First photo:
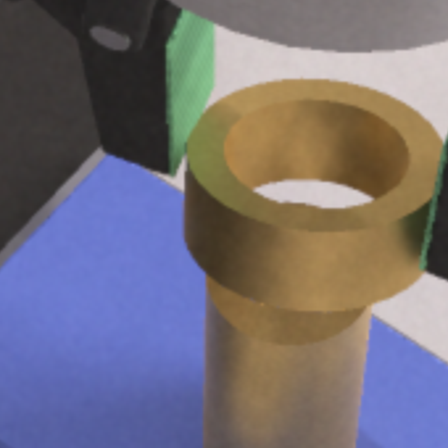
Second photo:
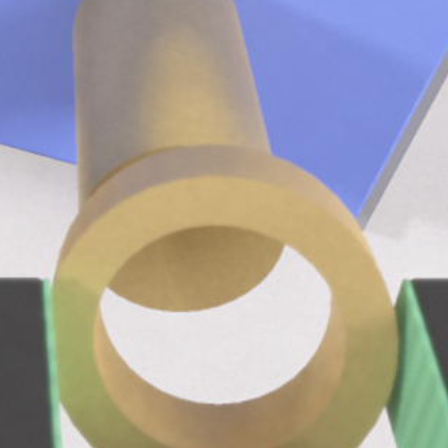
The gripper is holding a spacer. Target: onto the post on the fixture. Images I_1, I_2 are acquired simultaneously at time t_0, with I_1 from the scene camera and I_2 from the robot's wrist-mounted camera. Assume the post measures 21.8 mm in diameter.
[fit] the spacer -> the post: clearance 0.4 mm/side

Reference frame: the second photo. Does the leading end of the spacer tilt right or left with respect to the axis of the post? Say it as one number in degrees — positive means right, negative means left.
1
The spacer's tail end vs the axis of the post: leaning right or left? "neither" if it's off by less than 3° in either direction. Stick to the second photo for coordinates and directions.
neither
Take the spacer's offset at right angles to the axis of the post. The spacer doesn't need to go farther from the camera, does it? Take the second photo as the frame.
No, it doesn't.
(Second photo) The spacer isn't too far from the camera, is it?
Yes, it is.
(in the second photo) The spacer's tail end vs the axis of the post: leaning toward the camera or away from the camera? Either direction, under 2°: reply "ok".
toward
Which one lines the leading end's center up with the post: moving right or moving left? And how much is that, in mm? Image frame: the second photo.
left, 2 mm
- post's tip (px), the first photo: (290, 272)
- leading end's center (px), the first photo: (309, 233)
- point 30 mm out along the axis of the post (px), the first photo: (300, 130)
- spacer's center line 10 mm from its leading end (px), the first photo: (315, 166)
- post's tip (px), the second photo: (182, 231)
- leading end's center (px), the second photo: (213, 297)
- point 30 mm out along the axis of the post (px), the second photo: (210, 435)
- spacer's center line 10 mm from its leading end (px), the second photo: (216, 335)
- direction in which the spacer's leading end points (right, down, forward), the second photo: [0.18, -0.19, 0.97]
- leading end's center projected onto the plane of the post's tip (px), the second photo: (203, 235)
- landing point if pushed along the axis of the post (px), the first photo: (306, 280)
